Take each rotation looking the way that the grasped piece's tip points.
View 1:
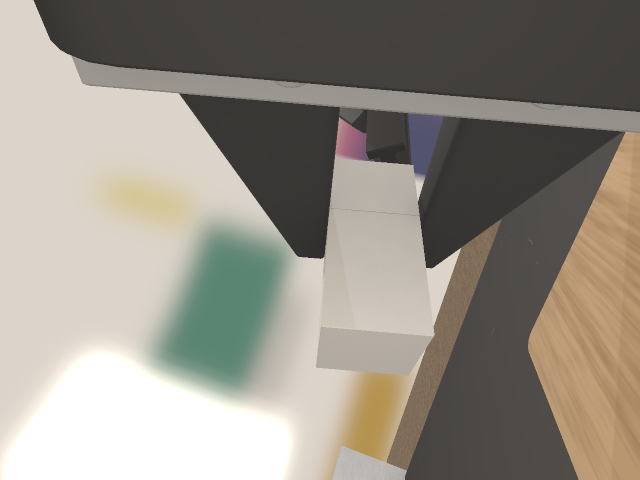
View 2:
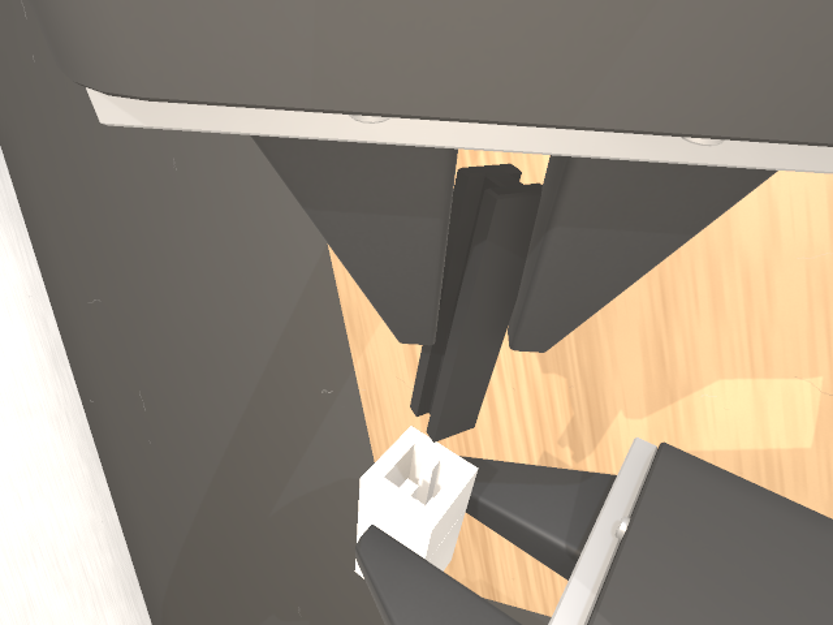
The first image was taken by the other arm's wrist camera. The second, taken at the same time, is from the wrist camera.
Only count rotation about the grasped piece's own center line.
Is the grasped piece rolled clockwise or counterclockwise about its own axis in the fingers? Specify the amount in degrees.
Counterclockwise, 31.0 deg
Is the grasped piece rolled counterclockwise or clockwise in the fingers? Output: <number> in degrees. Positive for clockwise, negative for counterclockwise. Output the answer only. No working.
-31.0
